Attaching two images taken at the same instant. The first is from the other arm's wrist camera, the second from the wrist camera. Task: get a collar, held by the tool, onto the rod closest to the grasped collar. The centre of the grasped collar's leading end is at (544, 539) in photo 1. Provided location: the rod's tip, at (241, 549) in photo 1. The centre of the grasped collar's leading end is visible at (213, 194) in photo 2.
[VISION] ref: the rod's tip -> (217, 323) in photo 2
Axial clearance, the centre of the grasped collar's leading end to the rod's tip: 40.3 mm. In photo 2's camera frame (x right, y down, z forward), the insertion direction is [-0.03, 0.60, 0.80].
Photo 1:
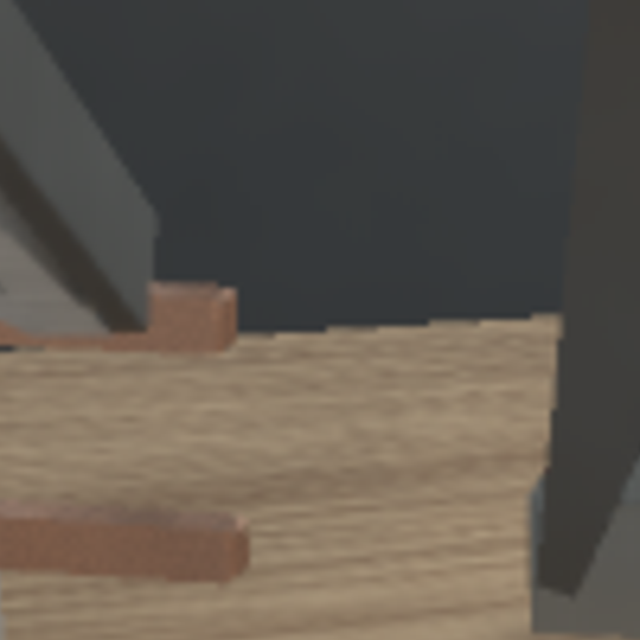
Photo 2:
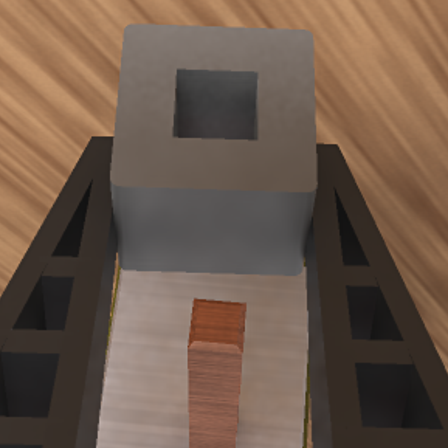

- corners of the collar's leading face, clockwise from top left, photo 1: (558, 446), (561, 579), (530, 634), (526, 495)
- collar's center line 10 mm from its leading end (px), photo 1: (620, 544)
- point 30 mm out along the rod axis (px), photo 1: (466, 563)
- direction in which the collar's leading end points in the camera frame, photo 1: [-0.99, -0.07, 0.08]
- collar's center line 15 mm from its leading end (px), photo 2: (216, 114)
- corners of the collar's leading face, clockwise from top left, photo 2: (131, 118), (300, 123), (303, 277), (117, 271)
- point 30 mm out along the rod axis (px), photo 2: (220, 212)
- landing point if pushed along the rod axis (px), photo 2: (210, 348)
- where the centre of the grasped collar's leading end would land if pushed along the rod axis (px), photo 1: (241, 520)

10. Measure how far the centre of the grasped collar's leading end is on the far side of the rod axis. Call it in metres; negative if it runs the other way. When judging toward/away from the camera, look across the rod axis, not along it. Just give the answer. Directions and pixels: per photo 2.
-0.0037

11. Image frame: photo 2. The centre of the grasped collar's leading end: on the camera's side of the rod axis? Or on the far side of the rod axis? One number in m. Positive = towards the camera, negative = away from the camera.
0.0037

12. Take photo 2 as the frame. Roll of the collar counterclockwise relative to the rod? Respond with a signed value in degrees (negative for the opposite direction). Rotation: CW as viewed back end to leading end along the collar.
4

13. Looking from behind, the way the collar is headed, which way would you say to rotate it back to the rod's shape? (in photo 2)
Clockwise.

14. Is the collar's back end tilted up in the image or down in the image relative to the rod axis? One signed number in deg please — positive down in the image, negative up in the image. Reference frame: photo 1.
0

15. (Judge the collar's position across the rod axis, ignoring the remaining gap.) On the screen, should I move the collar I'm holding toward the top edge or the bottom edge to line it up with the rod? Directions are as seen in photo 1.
bottom

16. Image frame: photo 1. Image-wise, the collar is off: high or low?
High
